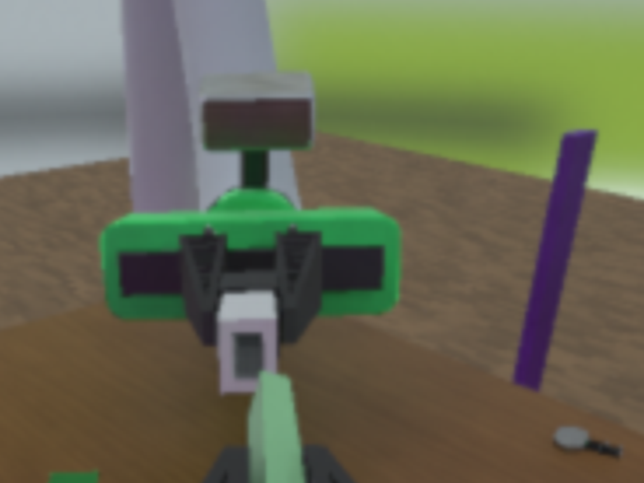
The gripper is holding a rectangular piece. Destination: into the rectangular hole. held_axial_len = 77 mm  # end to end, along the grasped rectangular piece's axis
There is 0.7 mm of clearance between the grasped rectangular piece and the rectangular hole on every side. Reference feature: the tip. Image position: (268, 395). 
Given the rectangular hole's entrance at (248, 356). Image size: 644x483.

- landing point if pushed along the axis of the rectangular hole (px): (267, 365)
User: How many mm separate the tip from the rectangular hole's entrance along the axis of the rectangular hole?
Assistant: Can't tell exactly when looking along the axis: about 12 to 34 mm. A side view would help.
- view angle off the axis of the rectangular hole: 14 deg
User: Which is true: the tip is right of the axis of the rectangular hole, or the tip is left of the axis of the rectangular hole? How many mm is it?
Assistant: right, 4.9 mm
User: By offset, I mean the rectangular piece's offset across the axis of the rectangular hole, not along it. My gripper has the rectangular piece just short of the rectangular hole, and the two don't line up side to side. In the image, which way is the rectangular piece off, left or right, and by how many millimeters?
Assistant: Right, 4.9 mm
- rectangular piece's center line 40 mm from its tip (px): (273, 463)
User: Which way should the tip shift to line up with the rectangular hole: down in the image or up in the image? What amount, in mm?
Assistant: up, 2.4 mm
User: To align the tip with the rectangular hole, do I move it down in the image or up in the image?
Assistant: up
